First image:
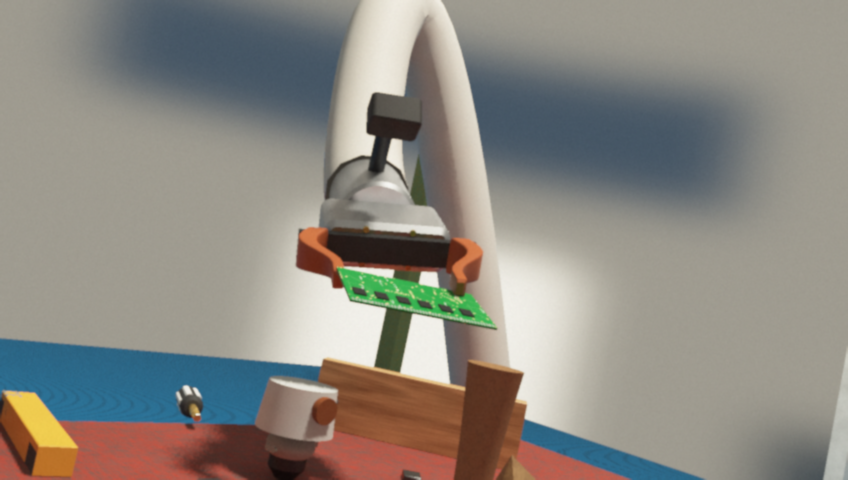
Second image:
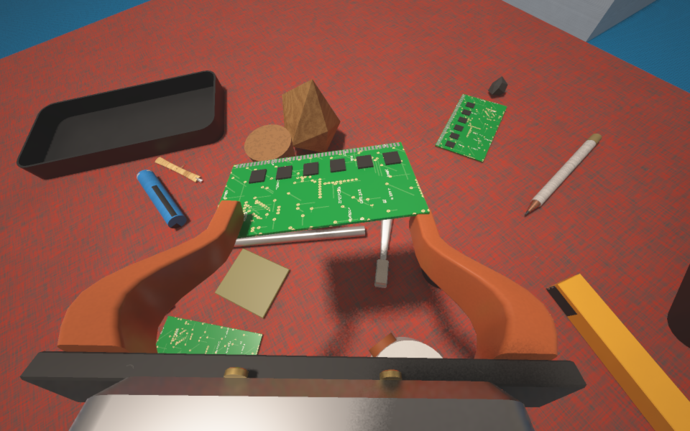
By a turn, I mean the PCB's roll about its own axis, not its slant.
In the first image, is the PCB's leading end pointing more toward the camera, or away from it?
Toward
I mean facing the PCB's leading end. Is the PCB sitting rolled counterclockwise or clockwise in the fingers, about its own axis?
Clockwise
